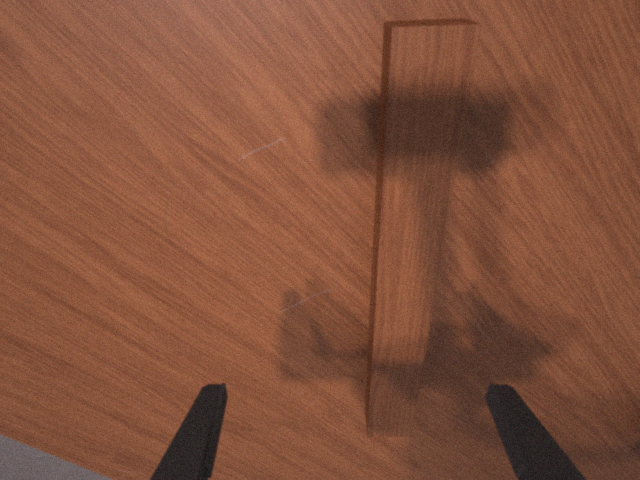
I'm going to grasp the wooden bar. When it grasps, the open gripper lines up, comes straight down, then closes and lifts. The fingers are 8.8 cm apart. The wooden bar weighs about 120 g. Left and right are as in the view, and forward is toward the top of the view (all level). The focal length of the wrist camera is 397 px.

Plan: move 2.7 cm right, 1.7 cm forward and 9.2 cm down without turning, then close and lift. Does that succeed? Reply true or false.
true

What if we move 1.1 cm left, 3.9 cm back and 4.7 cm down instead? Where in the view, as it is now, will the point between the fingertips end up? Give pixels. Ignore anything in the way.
(322, 355)

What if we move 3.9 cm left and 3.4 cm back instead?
(251, 445)
